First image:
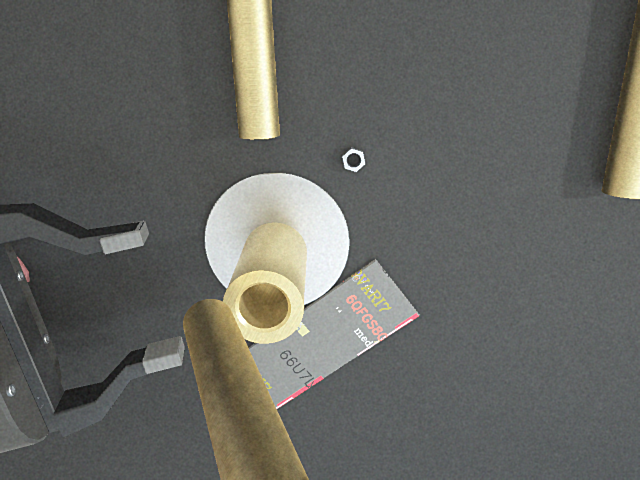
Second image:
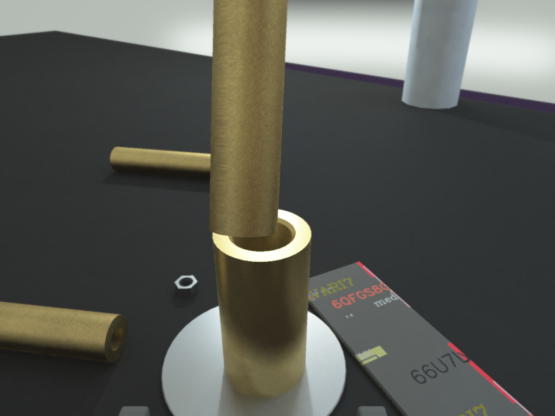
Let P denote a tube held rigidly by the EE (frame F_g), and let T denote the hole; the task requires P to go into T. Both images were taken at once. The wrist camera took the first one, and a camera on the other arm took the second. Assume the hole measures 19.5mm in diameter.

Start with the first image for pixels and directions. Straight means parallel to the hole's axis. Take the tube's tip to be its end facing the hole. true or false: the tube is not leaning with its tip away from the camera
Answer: false

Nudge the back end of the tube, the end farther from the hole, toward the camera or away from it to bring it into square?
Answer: Away from it

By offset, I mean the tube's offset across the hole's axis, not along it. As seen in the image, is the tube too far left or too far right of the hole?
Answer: Too far left

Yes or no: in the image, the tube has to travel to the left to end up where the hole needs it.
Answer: No

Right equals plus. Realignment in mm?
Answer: 18.0 mm

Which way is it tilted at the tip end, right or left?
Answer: left
